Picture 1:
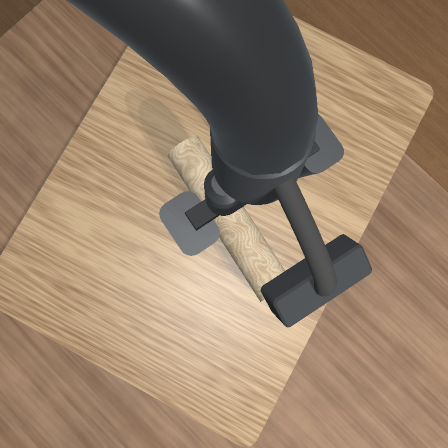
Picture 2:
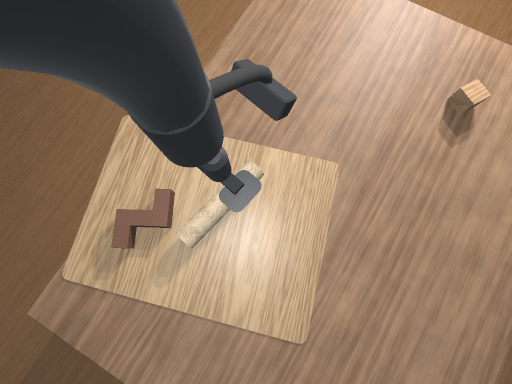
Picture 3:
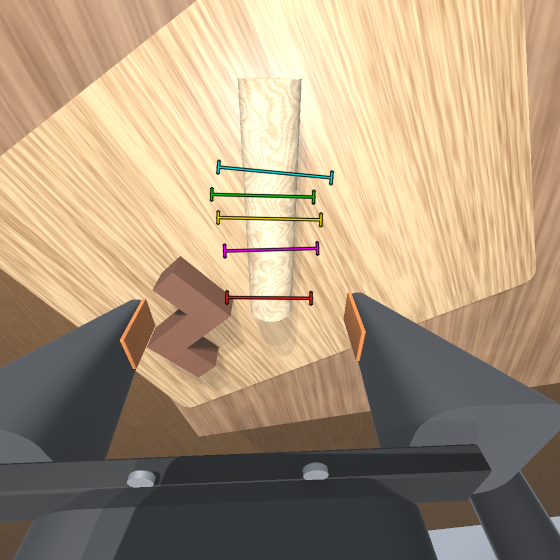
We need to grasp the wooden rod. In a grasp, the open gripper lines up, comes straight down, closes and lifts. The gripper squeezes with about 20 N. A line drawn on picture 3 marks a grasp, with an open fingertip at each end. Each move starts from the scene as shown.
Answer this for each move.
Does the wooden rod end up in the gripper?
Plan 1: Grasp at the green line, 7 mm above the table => Yes.
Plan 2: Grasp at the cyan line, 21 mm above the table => Yes.
